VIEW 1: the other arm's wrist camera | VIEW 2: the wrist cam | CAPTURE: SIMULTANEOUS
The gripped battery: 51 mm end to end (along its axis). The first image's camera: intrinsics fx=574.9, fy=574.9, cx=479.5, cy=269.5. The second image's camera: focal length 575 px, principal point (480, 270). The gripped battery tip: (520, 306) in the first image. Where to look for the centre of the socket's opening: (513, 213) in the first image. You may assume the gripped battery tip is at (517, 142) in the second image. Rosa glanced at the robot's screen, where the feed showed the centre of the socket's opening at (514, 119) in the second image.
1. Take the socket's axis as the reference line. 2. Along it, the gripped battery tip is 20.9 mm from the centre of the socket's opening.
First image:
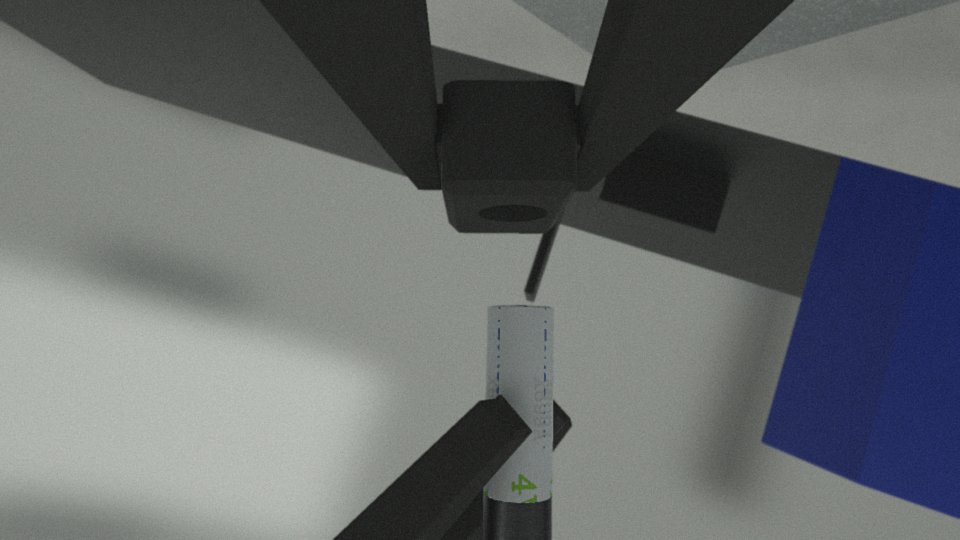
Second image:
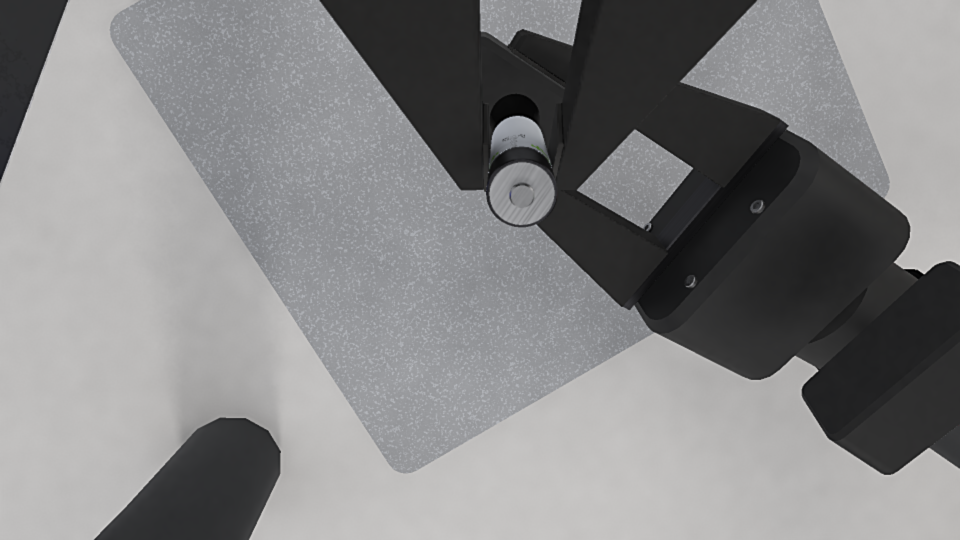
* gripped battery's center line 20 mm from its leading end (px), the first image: (519, 400)
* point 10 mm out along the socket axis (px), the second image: (515, 126)
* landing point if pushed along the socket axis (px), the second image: (514, 125)
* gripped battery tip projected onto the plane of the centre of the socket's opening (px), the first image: (520, 212)
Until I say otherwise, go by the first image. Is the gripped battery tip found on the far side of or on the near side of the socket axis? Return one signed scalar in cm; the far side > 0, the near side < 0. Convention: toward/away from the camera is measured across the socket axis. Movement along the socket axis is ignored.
-0.09
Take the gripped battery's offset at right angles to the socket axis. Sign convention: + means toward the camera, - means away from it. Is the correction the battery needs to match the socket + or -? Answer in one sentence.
The correction is -.
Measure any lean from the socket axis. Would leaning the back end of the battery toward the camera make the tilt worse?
No
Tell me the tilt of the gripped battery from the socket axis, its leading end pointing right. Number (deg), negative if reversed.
1
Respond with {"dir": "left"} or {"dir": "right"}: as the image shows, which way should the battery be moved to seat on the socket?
{"dir": "left"}
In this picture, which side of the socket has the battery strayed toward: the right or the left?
It has strayed toward the right.
